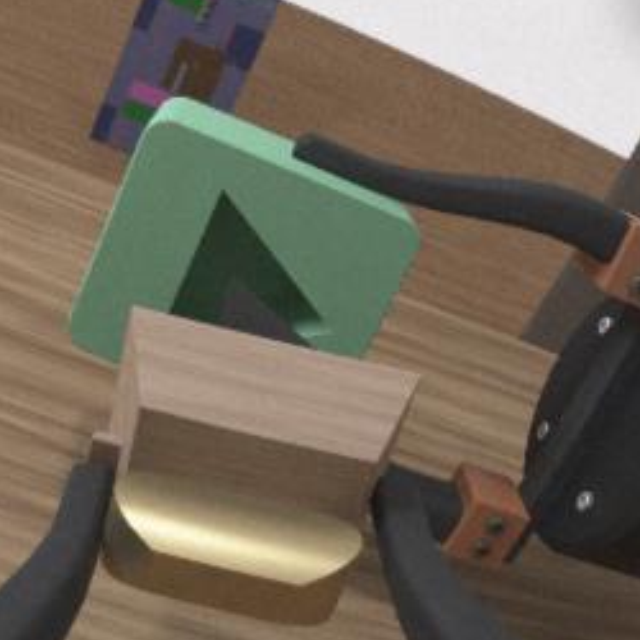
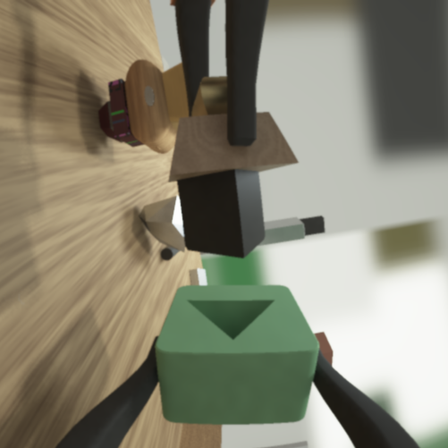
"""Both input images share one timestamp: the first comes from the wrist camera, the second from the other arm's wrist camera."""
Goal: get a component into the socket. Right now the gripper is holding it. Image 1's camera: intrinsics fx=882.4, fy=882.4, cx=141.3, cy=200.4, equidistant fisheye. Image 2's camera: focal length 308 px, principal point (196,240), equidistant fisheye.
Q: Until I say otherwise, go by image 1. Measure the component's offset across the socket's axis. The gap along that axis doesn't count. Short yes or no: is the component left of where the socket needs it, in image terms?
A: No

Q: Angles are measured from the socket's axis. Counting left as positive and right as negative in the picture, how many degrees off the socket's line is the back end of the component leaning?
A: 5°

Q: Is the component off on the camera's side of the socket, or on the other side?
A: the other side

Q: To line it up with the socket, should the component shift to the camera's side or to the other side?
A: the camera's side

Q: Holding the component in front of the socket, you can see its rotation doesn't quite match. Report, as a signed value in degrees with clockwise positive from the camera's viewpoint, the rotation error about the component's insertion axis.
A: -11 degrees

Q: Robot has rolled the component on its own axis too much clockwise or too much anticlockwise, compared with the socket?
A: anticlockwise

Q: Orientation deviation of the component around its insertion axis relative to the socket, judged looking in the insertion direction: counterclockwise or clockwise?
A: counterclockwise

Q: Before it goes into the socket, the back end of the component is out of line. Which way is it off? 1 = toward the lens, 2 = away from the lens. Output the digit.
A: 2

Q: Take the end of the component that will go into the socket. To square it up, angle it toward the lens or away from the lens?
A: Away from the lens
